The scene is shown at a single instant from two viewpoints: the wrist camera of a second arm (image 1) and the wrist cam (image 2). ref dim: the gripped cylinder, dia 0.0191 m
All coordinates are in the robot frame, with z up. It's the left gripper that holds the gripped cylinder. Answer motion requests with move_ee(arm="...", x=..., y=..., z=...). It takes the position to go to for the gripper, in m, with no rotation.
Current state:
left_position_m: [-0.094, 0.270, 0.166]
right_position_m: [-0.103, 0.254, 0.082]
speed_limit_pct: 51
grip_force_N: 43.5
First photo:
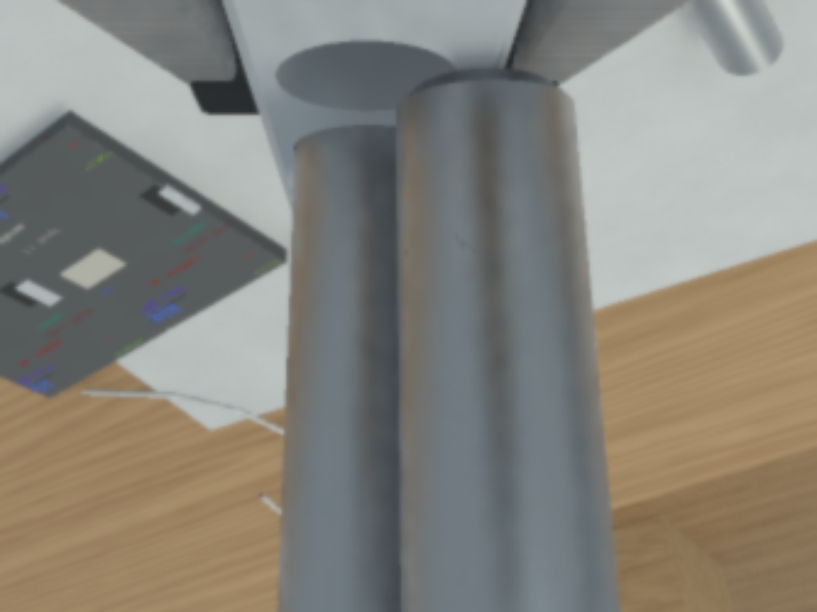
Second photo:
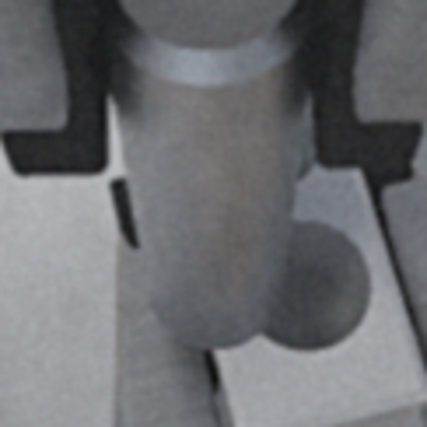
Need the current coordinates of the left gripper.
[-0.094, 0.270, 0.166]
